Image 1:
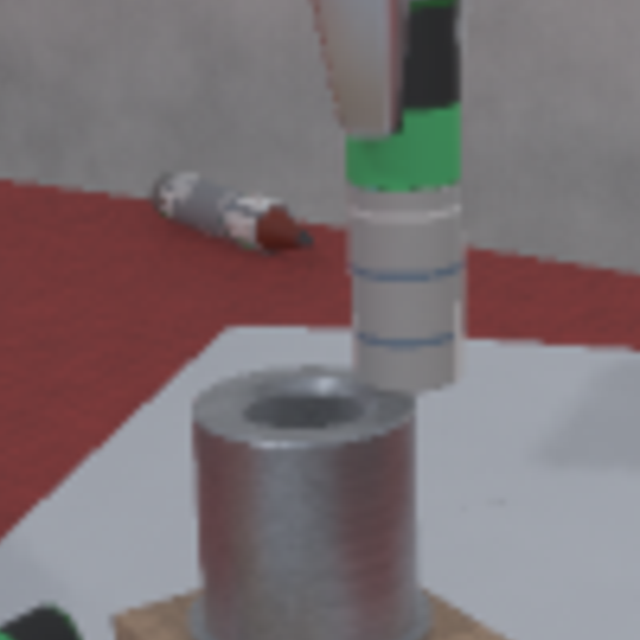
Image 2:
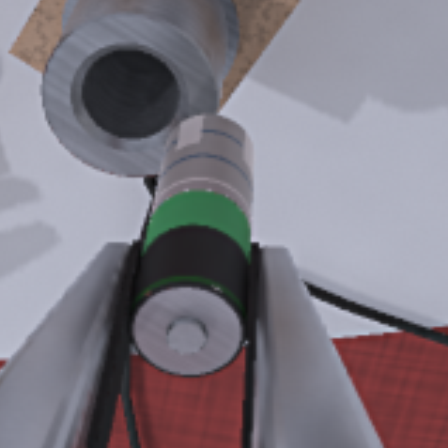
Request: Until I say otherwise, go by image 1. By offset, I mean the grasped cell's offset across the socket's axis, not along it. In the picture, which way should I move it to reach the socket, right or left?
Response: left
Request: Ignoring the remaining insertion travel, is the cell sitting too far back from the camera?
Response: Yes.
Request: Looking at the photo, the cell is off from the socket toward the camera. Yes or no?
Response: No
